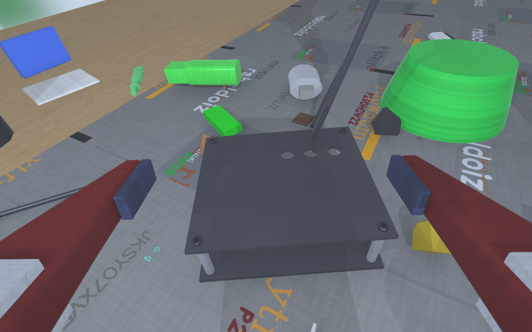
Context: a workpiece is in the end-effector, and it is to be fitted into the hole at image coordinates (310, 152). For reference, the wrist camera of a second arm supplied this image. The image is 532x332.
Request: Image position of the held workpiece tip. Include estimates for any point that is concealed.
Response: (313, 139)

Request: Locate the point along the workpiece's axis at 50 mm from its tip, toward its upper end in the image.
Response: (343, 71)

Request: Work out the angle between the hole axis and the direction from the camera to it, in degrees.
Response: 49.7 degrees

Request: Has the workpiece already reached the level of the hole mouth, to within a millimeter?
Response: yes

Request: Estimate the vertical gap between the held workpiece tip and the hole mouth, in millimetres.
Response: 1 mm

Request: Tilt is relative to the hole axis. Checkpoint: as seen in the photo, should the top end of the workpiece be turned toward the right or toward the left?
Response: left

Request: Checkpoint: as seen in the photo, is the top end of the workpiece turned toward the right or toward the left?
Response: right

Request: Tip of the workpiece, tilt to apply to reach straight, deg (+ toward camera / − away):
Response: 1.9°

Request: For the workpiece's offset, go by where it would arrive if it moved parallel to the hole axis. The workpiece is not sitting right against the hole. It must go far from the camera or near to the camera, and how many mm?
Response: Near to the camera, by 13 mm.
